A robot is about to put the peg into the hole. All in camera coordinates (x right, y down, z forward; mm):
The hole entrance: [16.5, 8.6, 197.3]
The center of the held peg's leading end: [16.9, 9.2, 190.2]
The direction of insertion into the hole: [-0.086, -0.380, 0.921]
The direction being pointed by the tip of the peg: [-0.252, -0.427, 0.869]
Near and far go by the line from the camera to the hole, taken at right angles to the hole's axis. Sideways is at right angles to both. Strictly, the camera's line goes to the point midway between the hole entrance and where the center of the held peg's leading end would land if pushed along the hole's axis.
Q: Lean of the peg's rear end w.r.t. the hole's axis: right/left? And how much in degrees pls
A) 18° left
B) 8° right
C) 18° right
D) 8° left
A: B
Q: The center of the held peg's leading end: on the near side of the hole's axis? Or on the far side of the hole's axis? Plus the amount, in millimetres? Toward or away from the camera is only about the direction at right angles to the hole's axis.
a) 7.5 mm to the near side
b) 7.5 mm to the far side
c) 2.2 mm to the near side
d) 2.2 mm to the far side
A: c
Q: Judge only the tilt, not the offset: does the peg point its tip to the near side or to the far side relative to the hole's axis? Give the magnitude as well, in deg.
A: near side, 7°
